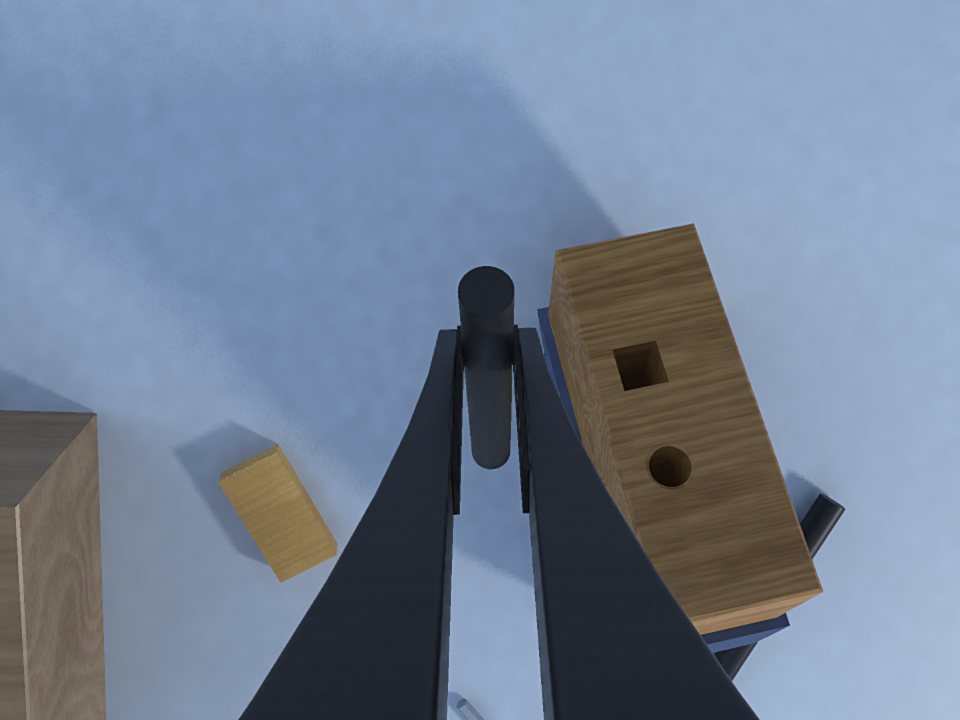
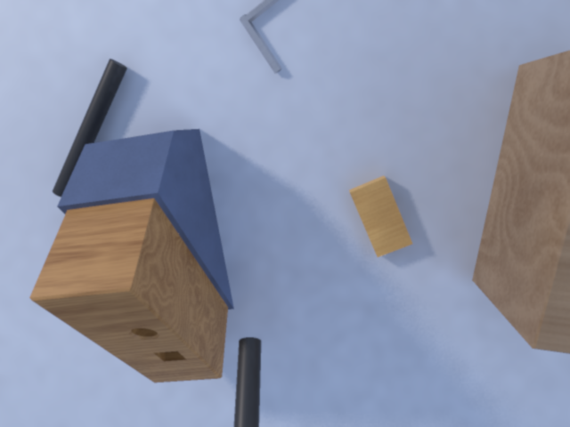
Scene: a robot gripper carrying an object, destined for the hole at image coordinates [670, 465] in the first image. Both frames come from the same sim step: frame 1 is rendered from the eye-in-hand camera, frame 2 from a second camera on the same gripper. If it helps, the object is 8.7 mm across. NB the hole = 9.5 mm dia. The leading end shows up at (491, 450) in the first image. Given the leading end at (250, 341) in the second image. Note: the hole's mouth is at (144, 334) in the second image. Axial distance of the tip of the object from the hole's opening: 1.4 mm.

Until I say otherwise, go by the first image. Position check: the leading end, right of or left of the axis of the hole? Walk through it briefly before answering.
Leading end at (491, 450), hole at (670, 465)
Gap along the axis ≈ 1.4 mm
Pushed straight in, it lands at (491, 452)
Its miss has a component of 176.8 px left
Scale that way ≈ 4.51 px/mm
Offset = 176.8 / 4.51 = 39.2 mm
Final answer: left

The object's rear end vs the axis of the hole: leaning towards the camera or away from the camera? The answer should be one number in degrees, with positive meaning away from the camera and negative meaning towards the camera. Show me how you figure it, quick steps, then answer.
If it were straight, the object would be seen about 18° from end-on
It's seen about 19° from end-on
Its rear end leans 19 - 18 = 1° away from the camera, so its leading end points towards the camera
Final answer: 1

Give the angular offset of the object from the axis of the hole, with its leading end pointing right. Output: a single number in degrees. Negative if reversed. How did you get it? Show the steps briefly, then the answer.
Leading end at (491, 450)
50 mm back along its center line: (488, 358)
If it were straight, that would be at (489, 363)
The difference has a component of 2.9 px left
At about 5.66 px/mm, that's 2.9 / 5.66 = 0.5 mm
Its rear end leans asin(0.5 / 50) = 1° that way, so its leading end points right
Final answer: 1
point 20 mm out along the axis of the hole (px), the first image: (687, 436)
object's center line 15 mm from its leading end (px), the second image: (248, 382)
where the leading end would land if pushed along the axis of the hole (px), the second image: (250, 337)
